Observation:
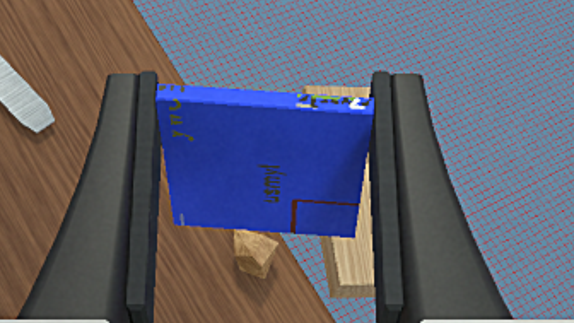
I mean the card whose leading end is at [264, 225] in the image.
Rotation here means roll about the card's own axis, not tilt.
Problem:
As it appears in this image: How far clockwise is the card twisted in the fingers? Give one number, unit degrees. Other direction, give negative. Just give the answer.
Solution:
5

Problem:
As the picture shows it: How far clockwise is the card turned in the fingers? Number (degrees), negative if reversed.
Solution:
5

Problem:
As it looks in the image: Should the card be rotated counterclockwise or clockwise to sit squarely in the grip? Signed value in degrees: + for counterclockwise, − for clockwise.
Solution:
5

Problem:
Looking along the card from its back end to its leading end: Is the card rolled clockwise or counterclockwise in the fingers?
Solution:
clockwise
